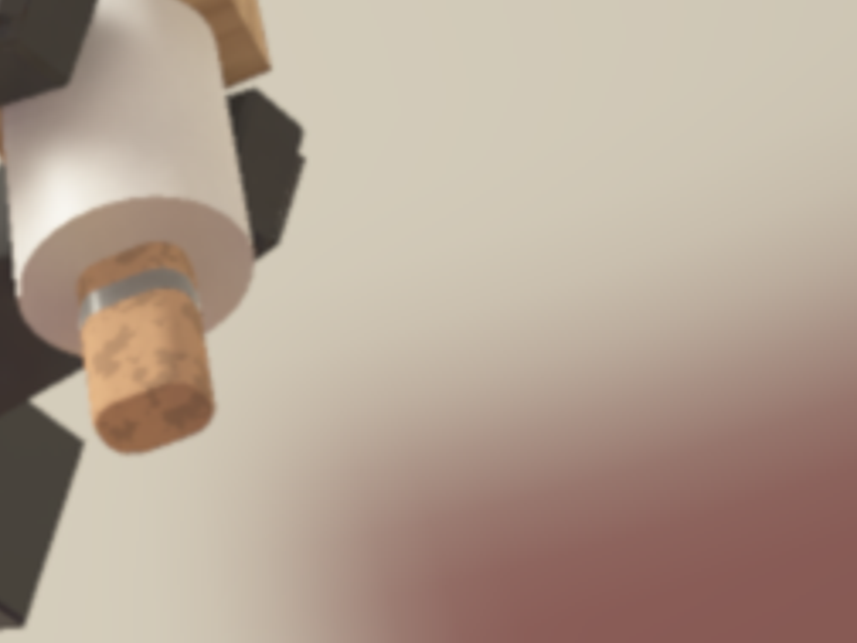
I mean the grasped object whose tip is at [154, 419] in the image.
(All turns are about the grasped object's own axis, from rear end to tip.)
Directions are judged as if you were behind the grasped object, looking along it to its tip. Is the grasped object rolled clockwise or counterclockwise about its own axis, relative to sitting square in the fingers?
Counterclockwise
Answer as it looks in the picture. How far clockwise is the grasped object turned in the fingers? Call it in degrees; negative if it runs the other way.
16.7
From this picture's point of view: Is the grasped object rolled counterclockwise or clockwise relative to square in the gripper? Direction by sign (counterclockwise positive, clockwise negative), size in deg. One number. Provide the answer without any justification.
-16.7
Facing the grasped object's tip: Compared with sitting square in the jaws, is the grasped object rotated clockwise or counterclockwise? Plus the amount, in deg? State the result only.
16.7° clockwise
